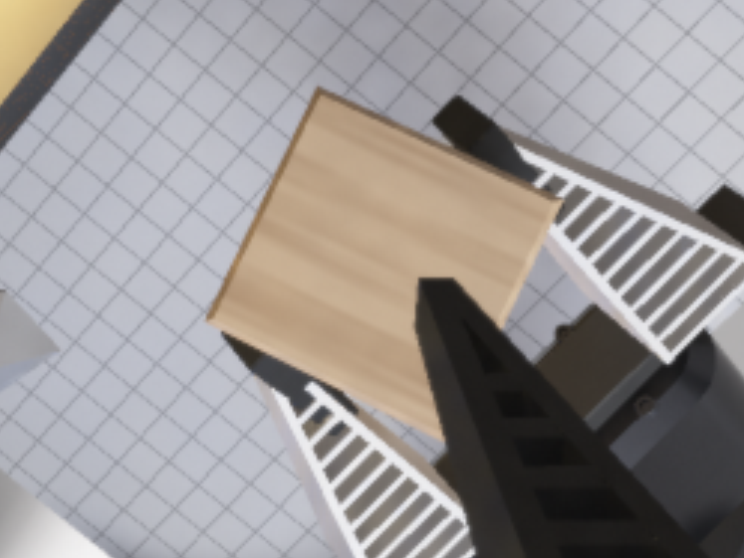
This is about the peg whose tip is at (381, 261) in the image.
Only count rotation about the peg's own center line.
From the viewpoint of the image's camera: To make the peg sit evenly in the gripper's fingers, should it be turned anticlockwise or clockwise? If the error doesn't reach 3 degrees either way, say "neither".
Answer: clockwise
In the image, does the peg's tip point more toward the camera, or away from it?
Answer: toward
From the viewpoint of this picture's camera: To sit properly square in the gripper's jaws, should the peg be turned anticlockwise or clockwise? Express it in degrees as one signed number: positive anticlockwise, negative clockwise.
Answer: -19
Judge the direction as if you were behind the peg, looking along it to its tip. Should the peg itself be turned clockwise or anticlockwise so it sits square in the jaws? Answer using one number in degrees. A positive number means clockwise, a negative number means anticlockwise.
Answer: -19
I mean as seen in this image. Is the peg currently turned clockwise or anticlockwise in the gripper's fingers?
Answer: anticlockwise
